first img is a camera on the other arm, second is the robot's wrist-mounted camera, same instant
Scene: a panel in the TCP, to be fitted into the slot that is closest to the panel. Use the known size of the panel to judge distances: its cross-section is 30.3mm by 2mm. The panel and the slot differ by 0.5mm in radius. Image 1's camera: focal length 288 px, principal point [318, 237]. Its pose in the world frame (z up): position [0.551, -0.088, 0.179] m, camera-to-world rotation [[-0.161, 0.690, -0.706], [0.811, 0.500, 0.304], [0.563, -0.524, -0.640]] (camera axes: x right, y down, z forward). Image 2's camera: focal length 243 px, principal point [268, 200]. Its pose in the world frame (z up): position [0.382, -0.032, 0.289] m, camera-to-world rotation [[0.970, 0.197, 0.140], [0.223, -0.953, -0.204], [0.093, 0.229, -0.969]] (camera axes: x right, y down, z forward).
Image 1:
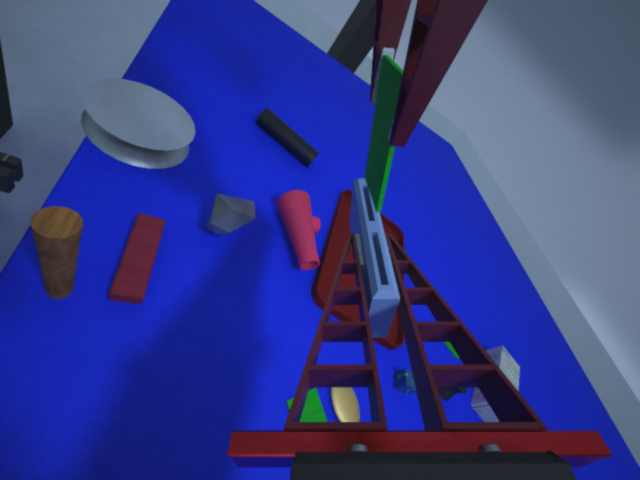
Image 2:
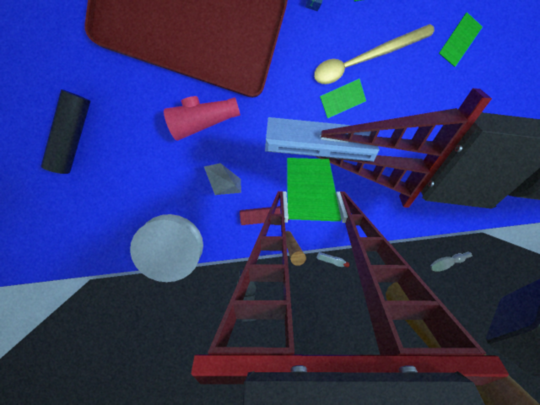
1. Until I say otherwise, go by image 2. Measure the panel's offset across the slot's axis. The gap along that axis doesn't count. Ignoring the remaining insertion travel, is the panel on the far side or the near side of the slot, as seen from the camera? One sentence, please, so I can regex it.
It is on the far side.
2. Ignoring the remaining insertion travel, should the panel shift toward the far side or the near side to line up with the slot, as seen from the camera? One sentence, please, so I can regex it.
It should shift toward the near side.
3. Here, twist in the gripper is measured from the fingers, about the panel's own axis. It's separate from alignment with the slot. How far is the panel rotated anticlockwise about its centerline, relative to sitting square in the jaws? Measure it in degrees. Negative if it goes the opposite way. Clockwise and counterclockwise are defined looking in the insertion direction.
0
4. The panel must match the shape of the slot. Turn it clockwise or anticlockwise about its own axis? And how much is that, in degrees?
Clockwise, 4°
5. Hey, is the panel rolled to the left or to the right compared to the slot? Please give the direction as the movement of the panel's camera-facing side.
Left
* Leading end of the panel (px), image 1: [371, 193]
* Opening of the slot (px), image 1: [368, 201]
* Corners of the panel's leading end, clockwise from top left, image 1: [364, 177], [367, 177], [380, 212], [376, 212]
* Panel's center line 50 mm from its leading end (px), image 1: [391, 85]
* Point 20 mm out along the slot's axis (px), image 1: [373, 169]
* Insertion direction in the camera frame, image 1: [0.00, 0.72, 0.70]
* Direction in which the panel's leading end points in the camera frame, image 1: [-0.02, 0.72, 0.70]
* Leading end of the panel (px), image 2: [307, 159]
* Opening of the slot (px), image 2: [298, 150]
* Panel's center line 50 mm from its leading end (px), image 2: [313, 210]
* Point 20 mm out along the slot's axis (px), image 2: [299, 167]
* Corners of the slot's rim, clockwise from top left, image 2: [278, 146], [319, 150], [318, 153], [278, 149]
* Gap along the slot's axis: 10 mm
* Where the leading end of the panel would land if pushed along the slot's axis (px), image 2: [307, 151]
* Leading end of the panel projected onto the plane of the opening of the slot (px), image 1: [369, 209]
